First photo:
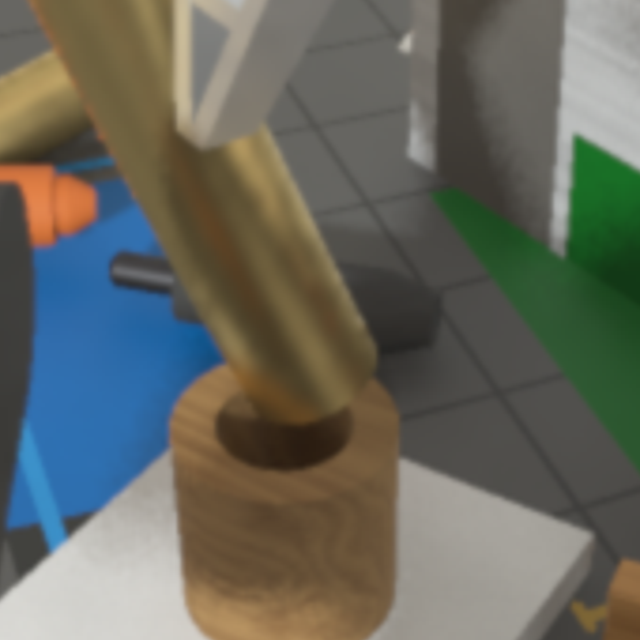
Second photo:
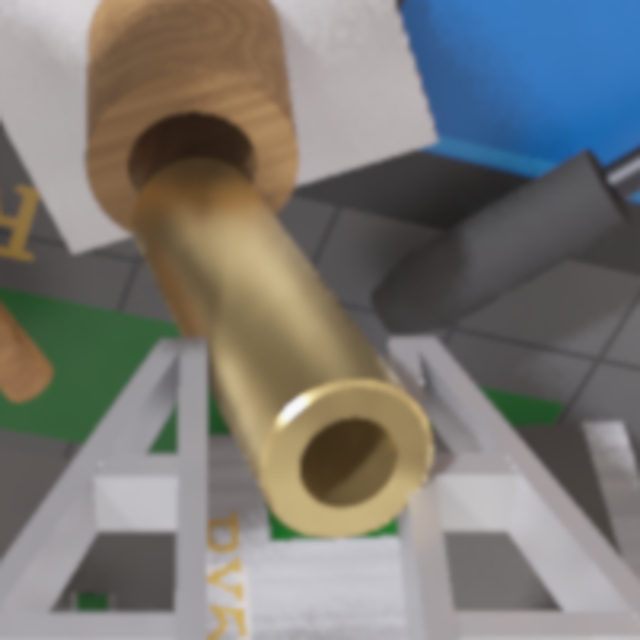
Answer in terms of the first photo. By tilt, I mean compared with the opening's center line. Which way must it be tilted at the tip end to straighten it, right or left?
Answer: left
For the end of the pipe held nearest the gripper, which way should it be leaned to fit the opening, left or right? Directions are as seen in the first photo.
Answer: right
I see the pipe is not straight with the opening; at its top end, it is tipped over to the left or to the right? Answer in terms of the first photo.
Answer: It is tipped to the left.
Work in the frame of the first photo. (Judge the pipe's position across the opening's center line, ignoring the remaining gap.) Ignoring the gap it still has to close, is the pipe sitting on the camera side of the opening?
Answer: No
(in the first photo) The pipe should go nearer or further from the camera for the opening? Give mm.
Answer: Nearer, 2.4 mm.
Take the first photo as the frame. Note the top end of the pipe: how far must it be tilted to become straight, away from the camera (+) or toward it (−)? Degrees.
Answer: 2°
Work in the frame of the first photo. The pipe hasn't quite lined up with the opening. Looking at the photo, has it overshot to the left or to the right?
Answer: It has overshot to the right.
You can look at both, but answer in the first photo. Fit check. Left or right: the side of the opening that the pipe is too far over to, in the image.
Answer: Right
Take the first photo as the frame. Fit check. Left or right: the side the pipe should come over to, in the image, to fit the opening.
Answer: Left
